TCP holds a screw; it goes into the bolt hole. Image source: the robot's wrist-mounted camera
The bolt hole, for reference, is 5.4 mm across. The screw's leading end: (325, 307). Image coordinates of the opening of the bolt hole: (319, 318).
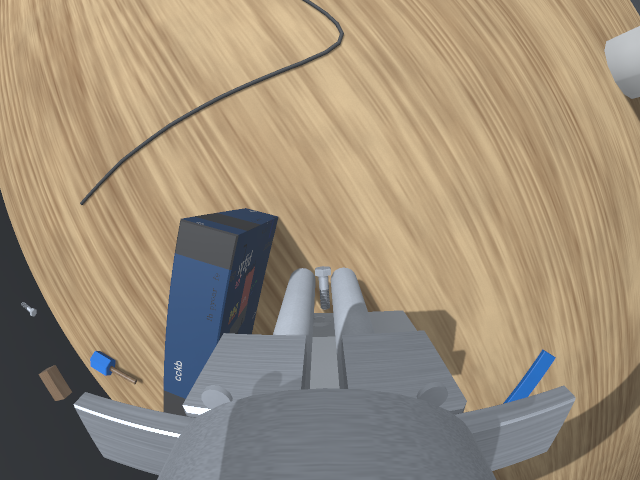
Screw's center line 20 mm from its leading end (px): (322, 270)
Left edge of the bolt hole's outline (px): (314, 318)
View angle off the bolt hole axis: 67°
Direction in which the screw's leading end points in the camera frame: [0.06, 0.99, 0.14]
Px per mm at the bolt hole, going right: 2.0
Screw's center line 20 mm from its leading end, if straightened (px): (324, 270)
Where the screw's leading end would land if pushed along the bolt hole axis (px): (325, 316)

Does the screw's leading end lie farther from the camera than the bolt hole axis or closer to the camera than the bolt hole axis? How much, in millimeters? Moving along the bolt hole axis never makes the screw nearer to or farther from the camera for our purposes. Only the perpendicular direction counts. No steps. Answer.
Farther, 2 mm

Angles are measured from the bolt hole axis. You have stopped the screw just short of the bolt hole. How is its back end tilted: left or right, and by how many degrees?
Left, 3°

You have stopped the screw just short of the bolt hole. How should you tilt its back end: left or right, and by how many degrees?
Right, 3°
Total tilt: 3°
